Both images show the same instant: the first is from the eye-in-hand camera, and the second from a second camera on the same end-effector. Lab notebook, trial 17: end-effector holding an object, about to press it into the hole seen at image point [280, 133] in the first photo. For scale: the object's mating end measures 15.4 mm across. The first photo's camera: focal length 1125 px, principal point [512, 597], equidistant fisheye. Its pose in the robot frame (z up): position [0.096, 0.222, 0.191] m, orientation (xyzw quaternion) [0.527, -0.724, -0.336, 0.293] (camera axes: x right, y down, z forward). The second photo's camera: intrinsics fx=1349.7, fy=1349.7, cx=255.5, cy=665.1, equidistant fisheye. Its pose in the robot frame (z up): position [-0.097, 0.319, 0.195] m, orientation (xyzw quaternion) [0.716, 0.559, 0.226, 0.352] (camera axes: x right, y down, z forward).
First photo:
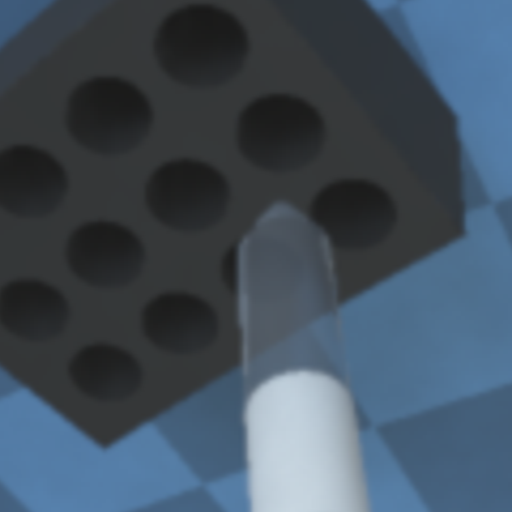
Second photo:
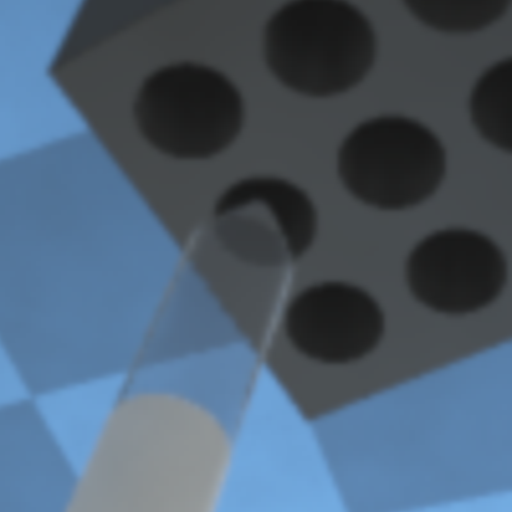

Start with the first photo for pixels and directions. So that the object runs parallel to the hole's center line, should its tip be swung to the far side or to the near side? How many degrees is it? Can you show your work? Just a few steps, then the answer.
Tip at [281, 211]
50 mm back along its center line: [297, 391]
If it were straight, that would be at [254, 398]
The difference has a component of 10.1 px to the near side
At about 5.02 px/mm, that's 10.1 / 5.02 = 2.0 mm
Its back end leans asin(2.0 / 50) = 2° that way, so its tip points to the far side
So: Near side, 2°

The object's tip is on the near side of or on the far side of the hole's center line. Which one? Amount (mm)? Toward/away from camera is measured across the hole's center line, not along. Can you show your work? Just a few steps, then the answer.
The first photo: tip at [281, 211], hole at [280, 133]
The second photo: tip at [258, 213], hole at [265, 221]
Let g be the gap along the axis, d the offset away from the first photo's camera, and s the offset to the right in the first photo
s ≈ 2.6 mm
In the first photo it looks 13.8 mm out along the axis: 0.49 g + 0.87 d - 0.01 s = 13.8
In the second photo it looks -1.1 mm out along the axis: 0.51 g - 0.85 d - 0.14 s = -1.1
Solving: g = 12.9 mm, d = 8.6 mm
So: Far side, 8.6 mm

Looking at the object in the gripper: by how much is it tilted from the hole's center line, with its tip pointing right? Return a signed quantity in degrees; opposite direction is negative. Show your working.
Tip at [281, 211]
50 mm back along its center line: [297, 391]
If it were straight, that would be at [254, 398]
The difference has a component of 42.0 px right
At about 6.79 px/mm, that's 42.0 / 6.79 = 6.2 mm
Its back end leans asin(6.2 / 50) = 7° that way, so its tip points left
So: -7
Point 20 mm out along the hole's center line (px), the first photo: [269, 190]
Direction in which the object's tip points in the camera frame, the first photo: [-0.20, -0.78, 0.60]
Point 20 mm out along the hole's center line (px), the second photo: [256, 289]
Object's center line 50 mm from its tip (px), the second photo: [176, 420]
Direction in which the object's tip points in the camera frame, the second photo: [0.20, -0.75, 0.63]
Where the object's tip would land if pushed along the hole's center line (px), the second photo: [264, 173]
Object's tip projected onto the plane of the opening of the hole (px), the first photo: [287, 174]

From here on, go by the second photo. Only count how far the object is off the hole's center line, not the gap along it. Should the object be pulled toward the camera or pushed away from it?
pushed
